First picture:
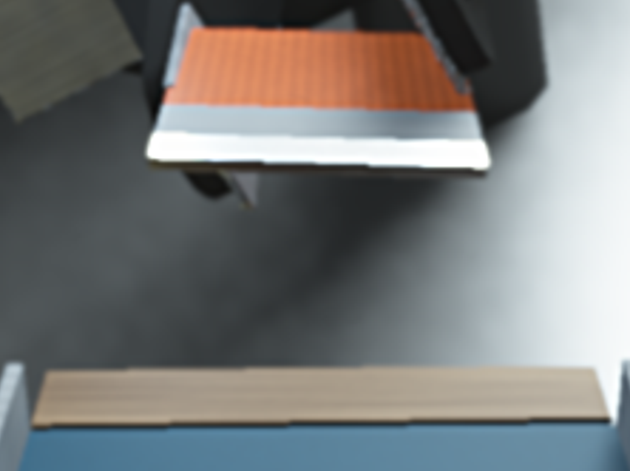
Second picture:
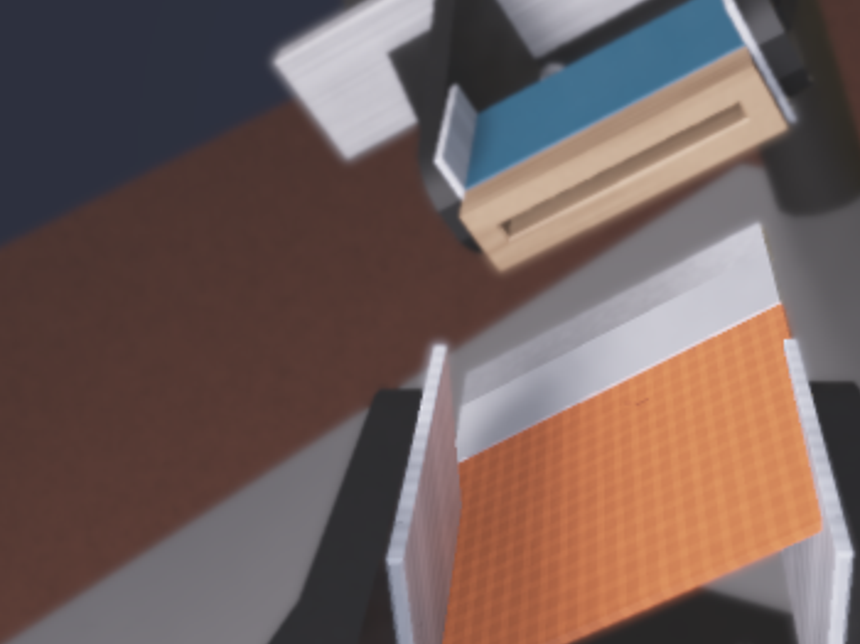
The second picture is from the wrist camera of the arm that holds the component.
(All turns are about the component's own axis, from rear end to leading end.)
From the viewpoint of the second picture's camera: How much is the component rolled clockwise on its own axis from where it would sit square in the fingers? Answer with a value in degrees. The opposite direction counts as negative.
-30
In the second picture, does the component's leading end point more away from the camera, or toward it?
away
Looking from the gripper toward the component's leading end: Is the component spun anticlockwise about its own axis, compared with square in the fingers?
yes
